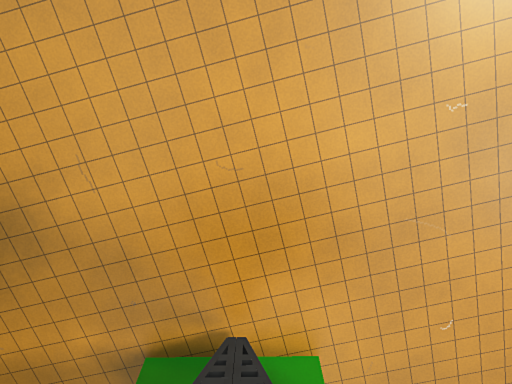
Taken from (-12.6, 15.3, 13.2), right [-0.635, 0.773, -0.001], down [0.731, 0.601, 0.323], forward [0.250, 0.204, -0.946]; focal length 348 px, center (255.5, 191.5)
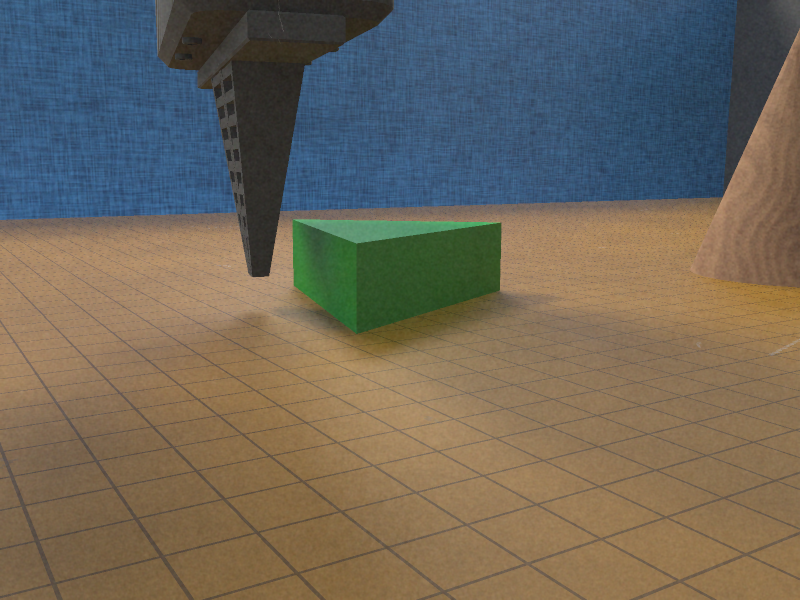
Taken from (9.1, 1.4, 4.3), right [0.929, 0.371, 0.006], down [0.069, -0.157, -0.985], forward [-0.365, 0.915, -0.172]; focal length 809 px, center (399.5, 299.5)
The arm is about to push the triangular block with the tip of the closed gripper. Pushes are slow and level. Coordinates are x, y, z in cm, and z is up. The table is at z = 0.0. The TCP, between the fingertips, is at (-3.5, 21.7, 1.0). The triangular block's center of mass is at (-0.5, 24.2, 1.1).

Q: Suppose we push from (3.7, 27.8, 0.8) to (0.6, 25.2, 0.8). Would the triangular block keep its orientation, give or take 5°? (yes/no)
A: no
